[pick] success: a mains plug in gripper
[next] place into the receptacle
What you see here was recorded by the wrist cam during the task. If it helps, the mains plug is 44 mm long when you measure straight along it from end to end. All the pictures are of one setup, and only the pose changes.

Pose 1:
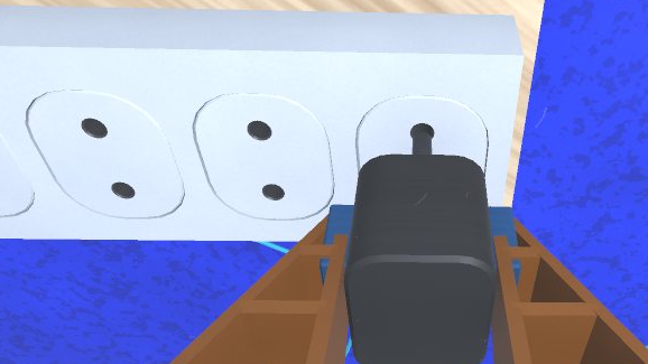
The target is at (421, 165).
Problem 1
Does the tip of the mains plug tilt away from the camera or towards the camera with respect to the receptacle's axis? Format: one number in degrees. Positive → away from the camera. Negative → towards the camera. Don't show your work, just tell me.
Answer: 0
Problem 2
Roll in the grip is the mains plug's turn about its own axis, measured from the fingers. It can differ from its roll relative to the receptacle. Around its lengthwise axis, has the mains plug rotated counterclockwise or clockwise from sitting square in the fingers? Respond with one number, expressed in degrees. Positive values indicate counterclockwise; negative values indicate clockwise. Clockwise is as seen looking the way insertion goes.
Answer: 0
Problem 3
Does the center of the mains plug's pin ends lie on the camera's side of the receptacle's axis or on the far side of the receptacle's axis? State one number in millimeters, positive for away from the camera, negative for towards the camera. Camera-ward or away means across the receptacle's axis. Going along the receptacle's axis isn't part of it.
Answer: 0.0
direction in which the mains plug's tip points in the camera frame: [-0.01, -0.68, 0.74]

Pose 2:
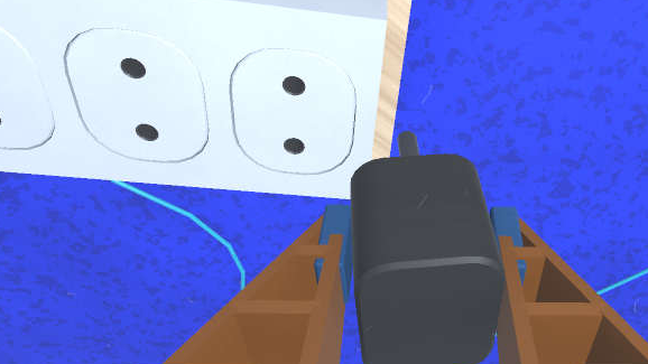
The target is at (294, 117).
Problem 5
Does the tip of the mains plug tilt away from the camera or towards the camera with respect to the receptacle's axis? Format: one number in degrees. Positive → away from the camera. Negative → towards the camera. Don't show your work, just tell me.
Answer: 0
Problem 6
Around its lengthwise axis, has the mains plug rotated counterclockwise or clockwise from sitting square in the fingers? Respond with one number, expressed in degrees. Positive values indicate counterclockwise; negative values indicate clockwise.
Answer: 0
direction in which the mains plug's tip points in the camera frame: [-0.13, -0.69, 0.71]

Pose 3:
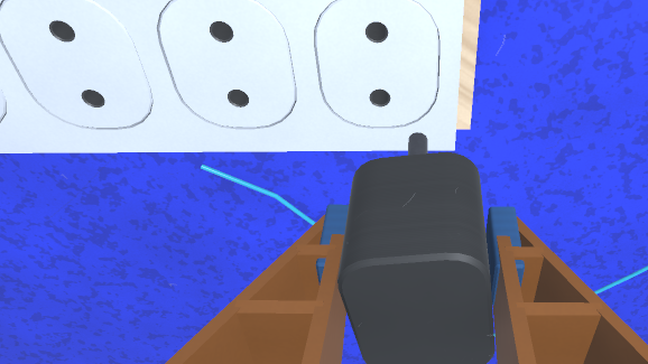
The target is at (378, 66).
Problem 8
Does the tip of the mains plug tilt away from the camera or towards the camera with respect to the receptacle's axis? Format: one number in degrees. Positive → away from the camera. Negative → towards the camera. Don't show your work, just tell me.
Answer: 1
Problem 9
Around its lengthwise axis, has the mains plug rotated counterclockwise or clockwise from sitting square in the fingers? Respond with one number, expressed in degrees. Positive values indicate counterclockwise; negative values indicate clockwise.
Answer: 7
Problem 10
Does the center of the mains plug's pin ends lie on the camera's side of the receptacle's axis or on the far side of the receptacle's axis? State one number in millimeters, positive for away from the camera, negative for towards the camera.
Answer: 12.6
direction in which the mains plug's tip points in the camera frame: [-0.01, -0.68, 0.74]

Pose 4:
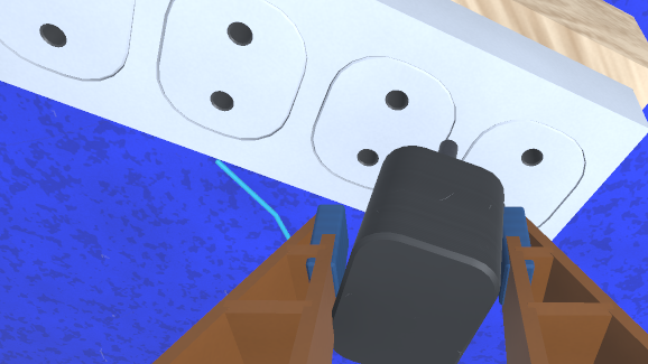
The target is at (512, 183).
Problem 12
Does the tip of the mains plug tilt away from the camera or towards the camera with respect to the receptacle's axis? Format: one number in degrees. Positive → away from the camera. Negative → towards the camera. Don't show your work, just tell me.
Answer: 4
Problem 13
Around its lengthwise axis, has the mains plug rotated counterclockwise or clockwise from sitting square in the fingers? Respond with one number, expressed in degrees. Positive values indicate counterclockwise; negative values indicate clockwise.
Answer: -17
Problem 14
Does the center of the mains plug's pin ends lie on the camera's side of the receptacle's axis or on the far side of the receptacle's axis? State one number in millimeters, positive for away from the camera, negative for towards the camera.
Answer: -10.9
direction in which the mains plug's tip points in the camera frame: [0.12, -0.61, 0.79]

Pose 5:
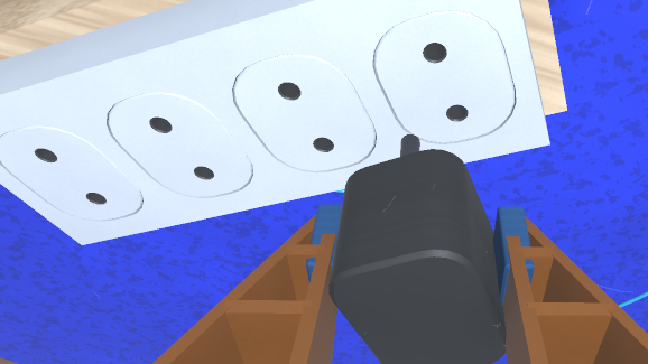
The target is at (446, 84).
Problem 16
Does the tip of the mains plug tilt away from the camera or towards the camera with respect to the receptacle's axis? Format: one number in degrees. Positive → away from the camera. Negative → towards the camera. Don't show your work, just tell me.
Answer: 7
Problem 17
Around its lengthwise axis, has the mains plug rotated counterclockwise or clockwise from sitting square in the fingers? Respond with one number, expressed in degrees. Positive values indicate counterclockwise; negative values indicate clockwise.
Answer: 21
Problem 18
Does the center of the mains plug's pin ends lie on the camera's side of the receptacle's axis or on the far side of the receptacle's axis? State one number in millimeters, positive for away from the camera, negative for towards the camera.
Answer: 12.5
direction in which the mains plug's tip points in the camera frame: [-0.01, -0.68, 0.74]

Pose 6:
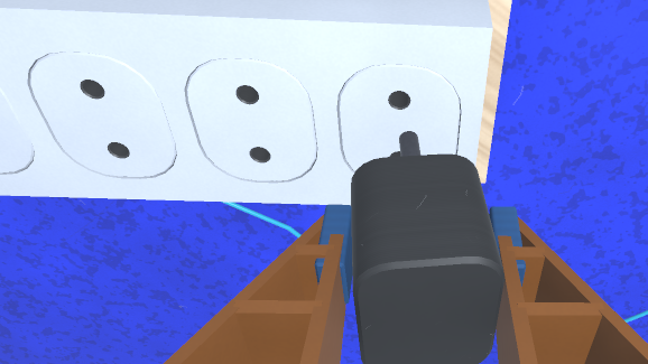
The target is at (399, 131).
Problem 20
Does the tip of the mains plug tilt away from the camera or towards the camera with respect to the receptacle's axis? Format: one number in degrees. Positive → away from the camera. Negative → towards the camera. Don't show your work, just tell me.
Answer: 0
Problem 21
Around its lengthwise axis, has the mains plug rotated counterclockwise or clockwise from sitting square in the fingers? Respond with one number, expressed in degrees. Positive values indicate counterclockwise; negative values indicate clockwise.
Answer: 0
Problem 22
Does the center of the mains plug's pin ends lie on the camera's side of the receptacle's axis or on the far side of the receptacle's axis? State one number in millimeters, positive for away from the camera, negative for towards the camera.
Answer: -1.0
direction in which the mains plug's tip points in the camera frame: [-0.12, -0.69, 0.71]

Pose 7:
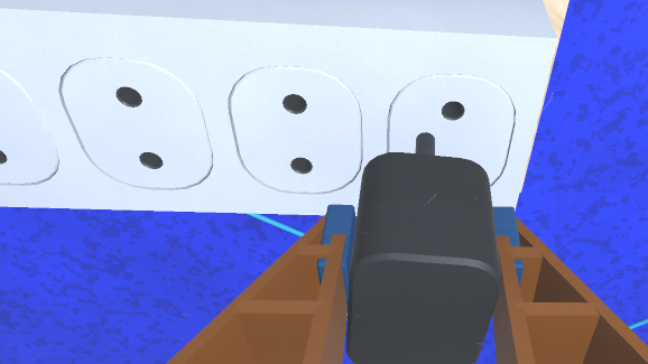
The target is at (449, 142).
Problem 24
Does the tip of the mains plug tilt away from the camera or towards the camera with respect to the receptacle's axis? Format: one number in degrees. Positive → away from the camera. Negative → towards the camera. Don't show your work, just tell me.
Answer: 1
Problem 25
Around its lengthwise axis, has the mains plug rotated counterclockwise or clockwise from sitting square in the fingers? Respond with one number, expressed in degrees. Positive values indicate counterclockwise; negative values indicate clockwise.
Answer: -6
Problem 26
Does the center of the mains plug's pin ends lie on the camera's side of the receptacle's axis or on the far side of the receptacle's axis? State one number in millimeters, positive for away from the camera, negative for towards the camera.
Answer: 0.4
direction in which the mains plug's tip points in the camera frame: [-0.01, -0.68, 0.74]

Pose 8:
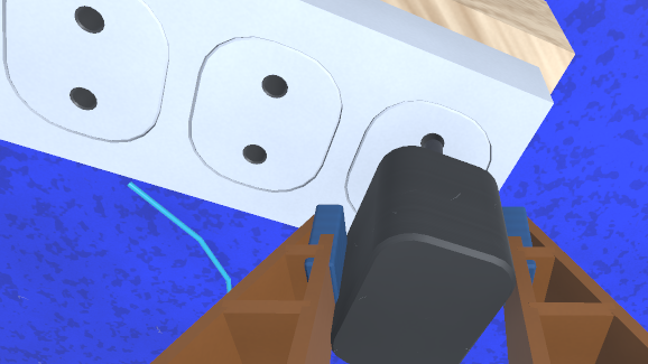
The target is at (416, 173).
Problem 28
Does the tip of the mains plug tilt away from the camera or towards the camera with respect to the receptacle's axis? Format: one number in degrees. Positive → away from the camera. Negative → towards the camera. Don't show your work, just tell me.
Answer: 0
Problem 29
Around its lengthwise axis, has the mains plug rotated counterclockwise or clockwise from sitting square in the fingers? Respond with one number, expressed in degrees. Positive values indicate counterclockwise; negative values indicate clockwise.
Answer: -22
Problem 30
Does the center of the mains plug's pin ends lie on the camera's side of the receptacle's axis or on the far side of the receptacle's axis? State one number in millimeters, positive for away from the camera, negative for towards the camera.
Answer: -0.2
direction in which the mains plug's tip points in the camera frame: [-0.03, -0.61, 0.79]
